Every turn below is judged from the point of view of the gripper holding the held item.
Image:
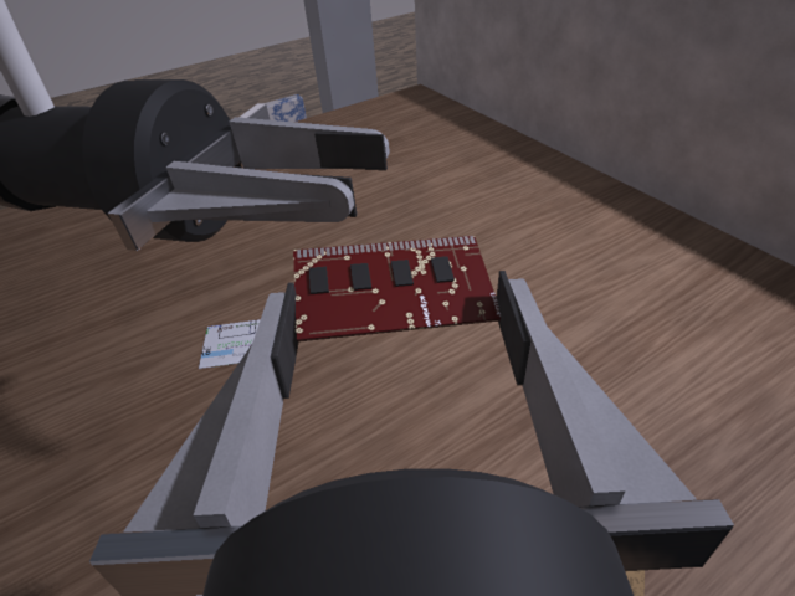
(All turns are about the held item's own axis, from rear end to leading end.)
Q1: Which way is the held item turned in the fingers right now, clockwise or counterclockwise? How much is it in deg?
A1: clockwise, 4.9°
